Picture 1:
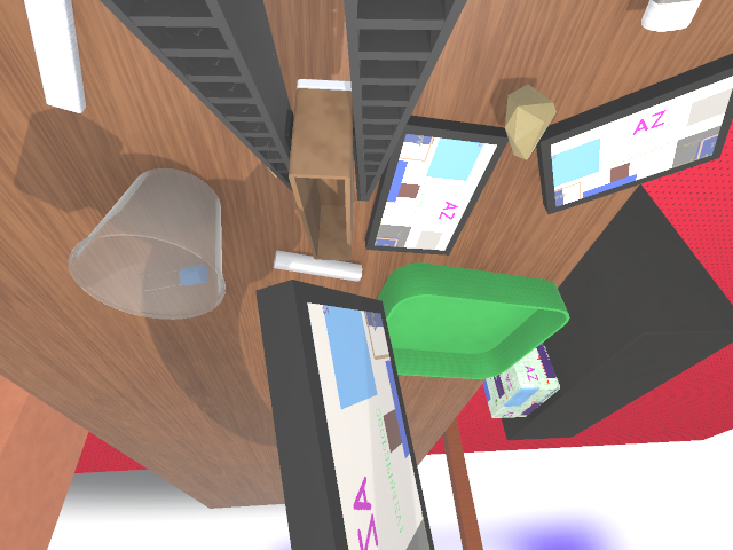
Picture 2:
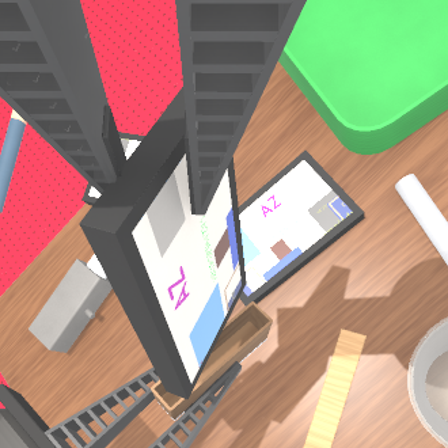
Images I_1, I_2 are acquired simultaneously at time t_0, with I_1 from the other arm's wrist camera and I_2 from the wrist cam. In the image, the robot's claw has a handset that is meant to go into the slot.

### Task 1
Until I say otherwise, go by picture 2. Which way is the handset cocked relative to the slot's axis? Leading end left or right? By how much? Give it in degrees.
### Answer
Right, 7 degrees

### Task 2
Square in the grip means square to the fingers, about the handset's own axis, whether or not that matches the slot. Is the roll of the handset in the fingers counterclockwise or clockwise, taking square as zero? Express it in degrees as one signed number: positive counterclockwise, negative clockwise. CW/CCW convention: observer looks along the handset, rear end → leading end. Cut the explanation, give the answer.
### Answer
-24

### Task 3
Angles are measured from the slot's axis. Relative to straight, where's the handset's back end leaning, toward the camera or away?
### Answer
It's leaning away from the camera.

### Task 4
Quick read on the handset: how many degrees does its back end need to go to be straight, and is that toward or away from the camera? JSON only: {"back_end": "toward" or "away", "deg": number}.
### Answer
{"back_end": "toward", "deg": 11}

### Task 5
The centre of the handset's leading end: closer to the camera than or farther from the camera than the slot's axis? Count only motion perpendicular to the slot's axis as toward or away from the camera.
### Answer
Farther

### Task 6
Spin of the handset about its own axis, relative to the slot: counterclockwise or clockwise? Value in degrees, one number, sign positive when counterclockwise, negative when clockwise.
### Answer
+24

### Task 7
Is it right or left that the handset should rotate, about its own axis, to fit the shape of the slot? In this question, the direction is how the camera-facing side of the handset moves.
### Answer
Left
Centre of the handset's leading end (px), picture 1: [333, 296]
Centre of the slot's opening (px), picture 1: [327, 228]
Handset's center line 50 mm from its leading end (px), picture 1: [366, 475]
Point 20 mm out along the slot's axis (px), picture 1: [323, 290]
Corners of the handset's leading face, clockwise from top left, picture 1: [255, 290], [292, 279], [382, 300], [357, 307]
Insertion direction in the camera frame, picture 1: [0.03, -0.96, 0.27]
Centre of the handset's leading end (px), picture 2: [208, 334]
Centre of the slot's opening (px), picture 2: [213, 353]
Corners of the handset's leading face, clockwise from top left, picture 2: [226, 277], [246, 282], [188, 400], [166, 391]
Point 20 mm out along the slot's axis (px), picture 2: [213, 340]
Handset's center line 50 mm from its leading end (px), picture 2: [189, 259]
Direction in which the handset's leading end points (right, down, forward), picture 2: [0.14, 0.52, 0.84]
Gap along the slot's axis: 22 mm
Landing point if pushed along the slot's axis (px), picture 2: [208, 349]
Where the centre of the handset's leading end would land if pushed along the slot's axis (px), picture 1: [337, 229]

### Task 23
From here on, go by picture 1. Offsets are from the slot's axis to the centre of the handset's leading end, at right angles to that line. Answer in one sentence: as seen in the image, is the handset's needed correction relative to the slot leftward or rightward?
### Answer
Its needed correction is leftward.

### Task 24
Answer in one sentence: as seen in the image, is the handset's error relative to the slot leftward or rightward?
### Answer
Its error is rightward.
